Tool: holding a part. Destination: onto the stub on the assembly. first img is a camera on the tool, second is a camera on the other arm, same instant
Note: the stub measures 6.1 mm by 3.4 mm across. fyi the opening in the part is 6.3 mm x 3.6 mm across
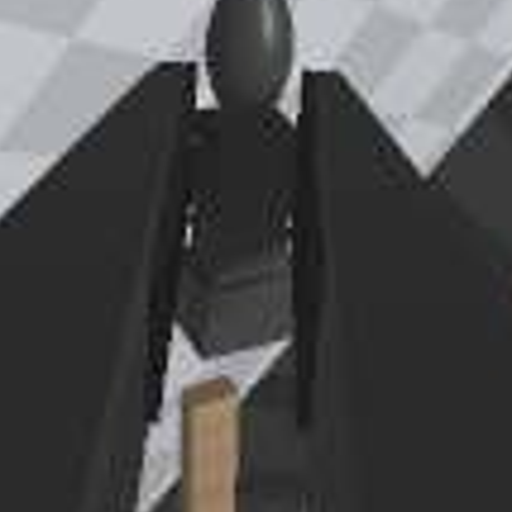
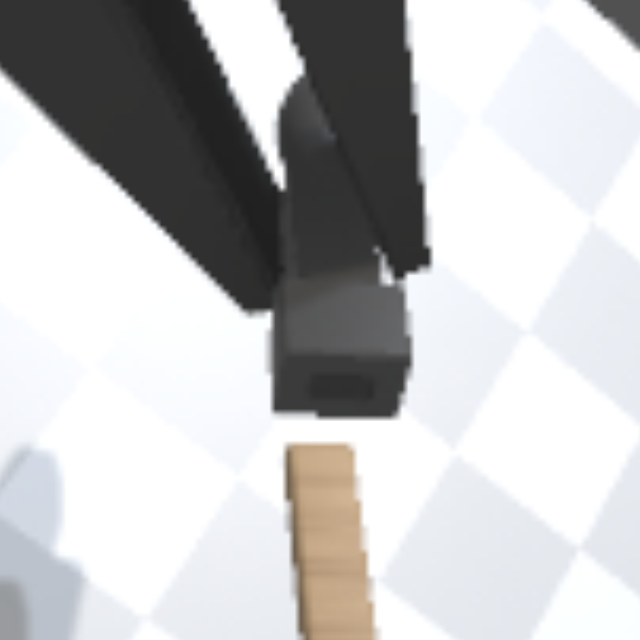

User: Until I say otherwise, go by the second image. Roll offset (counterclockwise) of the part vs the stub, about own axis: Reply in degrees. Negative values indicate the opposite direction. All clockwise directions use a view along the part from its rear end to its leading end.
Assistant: -1
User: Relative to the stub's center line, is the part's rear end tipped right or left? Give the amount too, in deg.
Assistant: Right, 1 degree
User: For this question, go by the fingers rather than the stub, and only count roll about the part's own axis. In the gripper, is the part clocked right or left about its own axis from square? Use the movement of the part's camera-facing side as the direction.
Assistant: Right
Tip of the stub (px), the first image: [209, 390]
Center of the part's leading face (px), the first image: [235, 326]
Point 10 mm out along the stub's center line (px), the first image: [210, 316]
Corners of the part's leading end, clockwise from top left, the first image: [168, 314], [265, 292], [302, 337], [201, 363]
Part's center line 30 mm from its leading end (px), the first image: [247, 80]
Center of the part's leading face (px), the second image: [342, 387]
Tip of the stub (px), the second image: [318, 454]
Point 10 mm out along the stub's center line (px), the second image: [308, 368]
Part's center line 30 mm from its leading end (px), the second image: [321, 161]
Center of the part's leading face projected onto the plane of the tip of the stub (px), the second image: [350, 455]
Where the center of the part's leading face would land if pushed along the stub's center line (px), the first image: [233, 383]
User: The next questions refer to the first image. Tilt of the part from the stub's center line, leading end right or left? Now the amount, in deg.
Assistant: Left, 1 degree
